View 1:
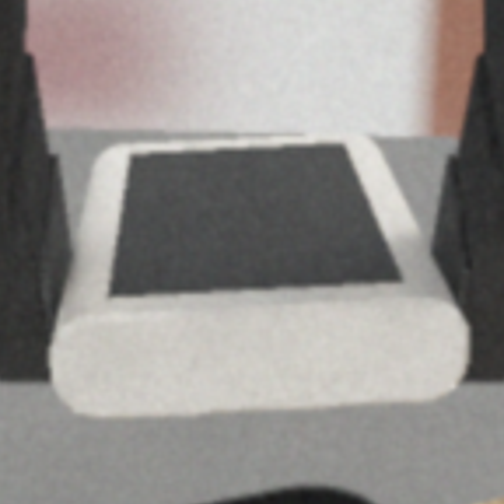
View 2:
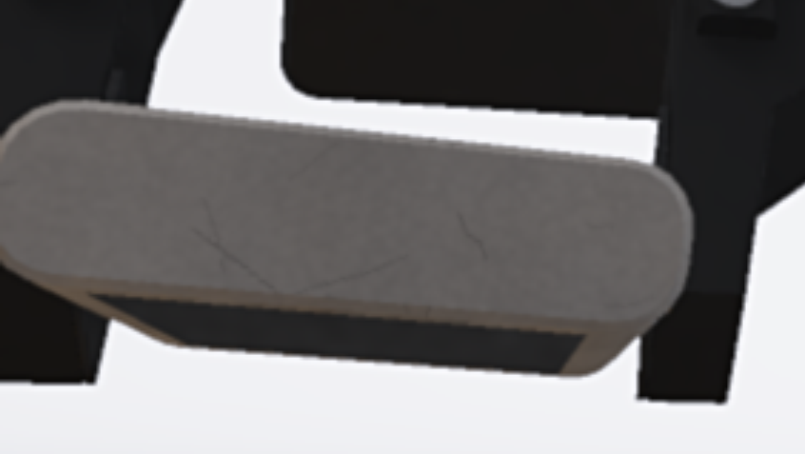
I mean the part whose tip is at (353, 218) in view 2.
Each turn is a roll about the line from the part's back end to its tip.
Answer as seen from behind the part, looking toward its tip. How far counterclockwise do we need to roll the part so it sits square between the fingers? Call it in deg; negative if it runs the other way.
-3
